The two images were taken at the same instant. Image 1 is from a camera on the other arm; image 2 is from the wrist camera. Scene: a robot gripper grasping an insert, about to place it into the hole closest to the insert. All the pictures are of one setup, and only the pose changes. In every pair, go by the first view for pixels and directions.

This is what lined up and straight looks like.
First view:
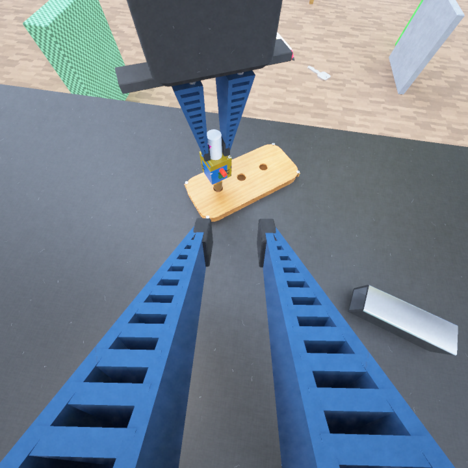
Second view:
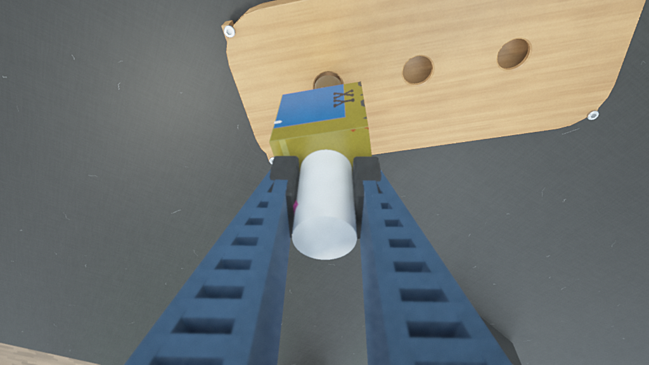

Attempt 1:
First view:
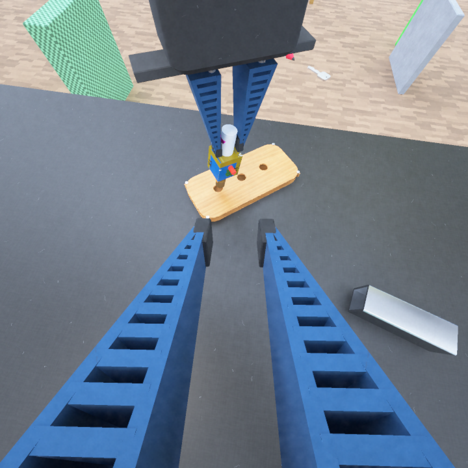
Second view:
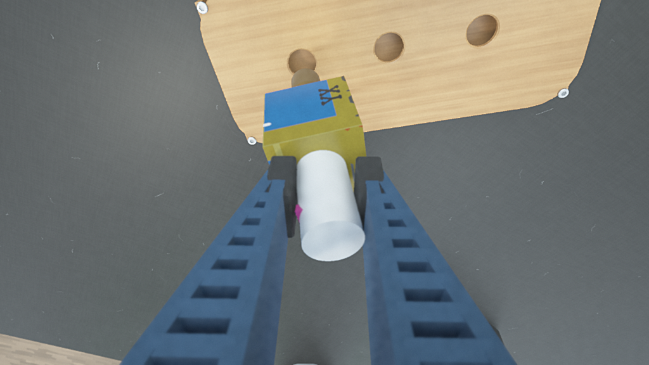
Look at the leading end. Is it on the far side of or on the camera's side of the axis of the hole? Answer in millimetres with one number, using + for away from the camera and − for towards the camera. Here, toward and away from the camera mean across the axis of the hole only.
-2.8

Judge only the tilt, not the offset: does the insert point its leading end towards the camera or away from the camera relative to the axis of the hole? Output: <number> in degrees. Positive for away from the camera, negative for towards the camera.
1

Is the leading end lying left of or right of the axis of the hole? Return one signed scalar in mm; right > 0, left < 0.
3.0
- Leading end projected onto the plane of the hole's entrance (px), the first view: (220, 189)
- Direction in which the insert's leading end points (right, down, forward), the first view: [-0.17, 0.38, 0.91]
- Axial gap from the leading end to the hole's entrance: 11.4 mm

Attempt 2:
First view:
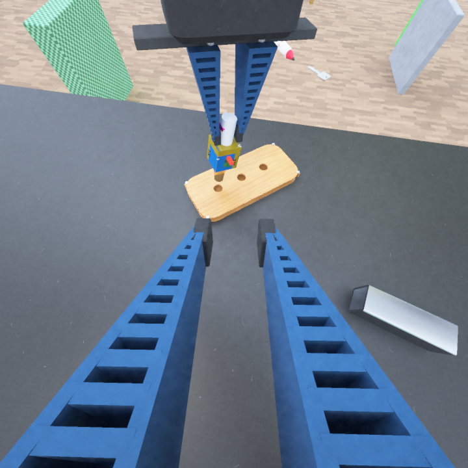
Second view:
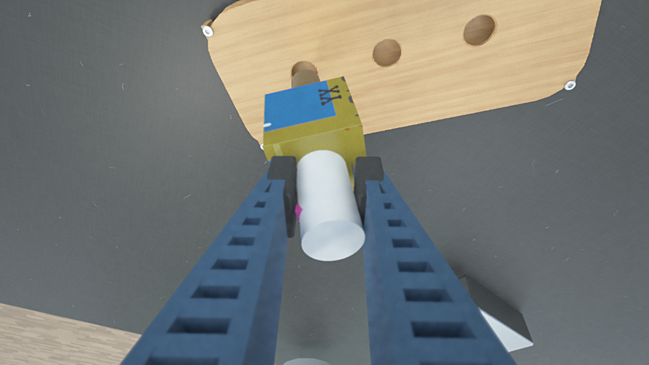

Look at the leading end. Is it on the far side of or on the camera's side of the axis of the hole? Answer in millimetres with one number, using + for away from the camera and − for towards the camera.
4.0

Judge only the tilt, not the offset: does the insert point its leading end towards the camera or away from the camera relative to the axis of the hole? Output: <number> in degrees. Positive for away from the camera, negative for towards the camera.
-3

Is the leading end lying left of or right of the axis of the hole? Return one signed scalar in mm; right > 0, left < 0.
1.7
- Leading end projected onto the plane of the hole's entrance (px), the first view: (219, 185)
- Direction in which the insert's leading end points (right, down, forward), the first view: [-0.19, 0.44, 0.88]
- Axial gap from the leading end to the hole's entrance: 15.5 mm

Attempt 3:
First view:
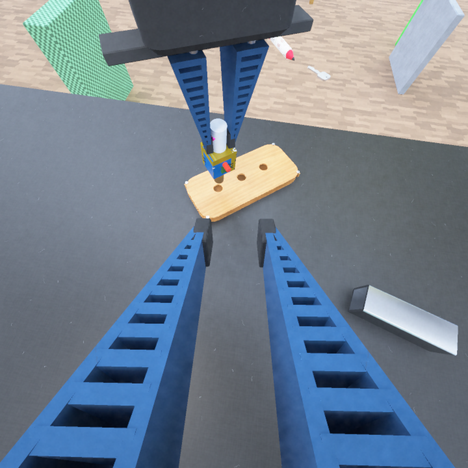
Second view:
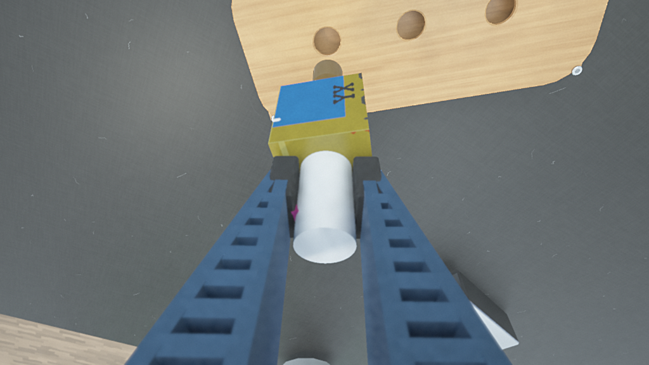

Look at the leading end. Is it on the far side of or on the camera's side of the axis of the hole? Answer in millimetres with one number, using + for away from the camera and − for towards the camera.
-4.9

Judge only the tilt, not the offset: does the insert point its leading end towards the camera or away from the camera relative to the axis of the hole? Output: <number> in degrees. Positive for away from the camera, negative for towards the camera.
6

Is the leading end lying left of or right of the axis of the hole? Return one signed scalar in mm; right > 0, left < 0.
1.9
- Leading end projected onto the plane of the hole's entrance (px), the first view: (219, 190)
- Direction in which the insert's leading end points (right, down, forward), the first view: [-0.07, 0.29, 0.95]
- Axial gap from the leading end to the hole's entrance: 24.5 mm
